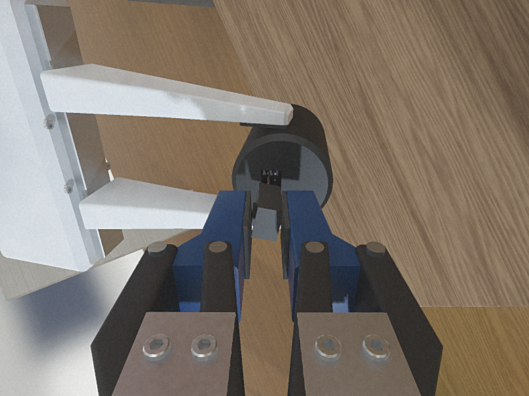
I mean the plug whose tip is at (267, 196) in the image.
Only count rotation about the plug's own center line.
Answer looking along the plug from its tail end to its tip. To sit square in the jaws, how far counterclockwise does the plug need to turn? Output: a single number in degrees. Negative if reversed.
12
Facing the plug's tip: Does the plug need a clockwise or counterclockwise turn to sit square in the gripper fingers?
clockwise
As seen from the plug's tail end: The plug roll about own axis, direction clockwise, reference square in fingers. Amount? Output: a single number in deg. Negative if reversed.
12
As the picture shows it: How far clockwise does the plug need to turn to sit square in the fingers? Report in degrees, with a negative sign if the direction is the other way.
-12
